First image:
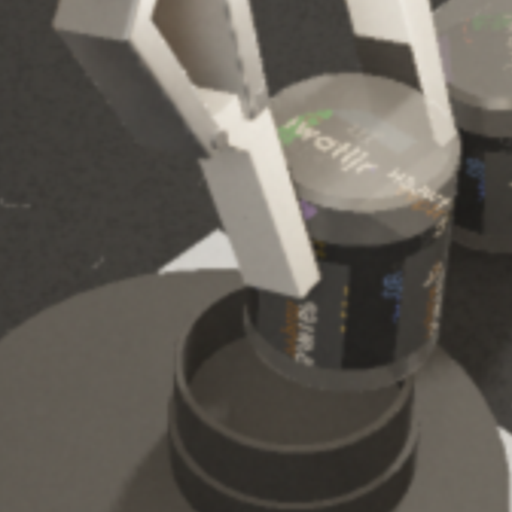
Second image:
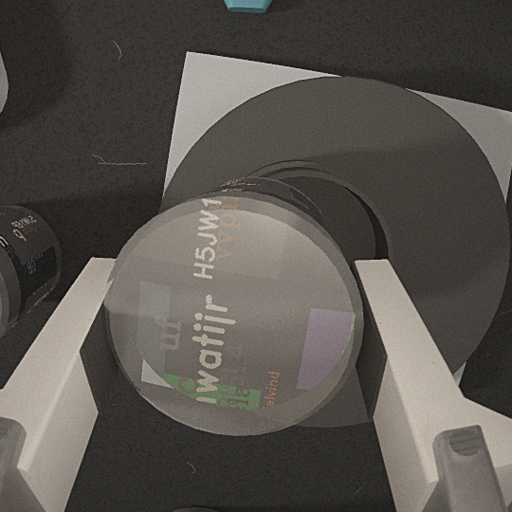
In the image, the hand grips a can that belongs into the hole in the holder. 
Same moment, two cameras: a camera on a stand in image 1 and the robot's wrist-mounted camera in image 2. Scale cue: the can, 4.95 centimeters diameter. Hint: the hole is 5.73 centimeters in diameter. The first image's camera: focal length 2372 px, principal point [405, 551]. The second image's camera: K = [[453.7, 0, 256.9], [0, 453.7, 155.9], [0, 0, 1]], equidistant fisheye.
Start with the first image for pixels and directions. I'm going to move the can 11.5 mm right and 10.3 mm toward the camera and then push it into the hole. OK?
Not yet. That move goes the wrong way. Tilt the can's back end 2° toward the camera, pivoting on its leading end. Shift the can 11.5 mm left and 10.3 mm toward the camera. Then guide it straight in.
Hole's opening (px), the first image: [294, 359]
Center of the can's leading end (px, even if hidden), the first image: [340, 327]
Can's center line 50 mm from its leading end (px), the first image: [353, 177]
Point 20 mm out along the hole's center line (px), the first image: [295, 304]
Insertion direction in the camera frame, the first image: [-0.05, 0.62, 0.78]
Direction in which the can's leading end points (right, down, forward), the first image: [-0.08, 0.65, 0.76]
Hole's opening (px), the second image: [301, 265]
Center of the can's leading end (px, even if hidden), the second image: [254, 254]
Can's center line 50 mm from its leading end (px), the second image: [236, 308]
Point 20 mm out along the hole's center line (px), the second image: [307, 283]
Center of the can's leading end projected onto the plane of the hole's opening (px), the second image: [254, 253]
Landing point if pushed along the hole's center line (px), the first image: [340, 331]

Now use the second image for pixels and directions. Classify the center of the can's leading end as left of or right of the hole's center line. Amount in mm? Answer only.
Left, 14.9 mm

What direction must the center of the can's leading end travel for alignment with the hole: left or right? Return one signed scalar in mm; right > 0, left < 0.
14.9

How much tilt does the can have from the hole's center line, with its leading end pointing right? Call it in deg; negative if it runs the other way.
3
